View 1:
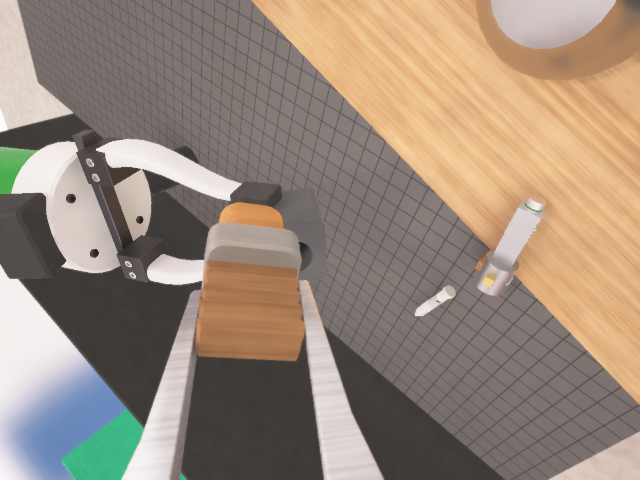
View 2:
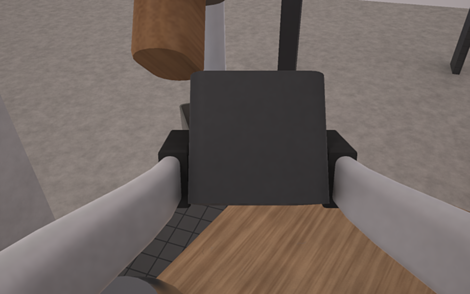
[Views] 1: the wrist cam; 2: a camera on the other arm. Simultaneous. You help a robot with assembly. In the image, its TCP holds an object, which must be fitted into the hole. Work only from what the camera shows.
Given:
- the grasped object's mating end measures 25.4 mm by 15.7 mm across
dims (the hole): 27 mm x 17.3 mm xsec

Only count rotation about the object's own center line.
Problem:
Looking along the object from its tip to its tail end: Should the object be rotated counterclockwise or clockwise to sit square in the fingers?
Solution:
clockwise
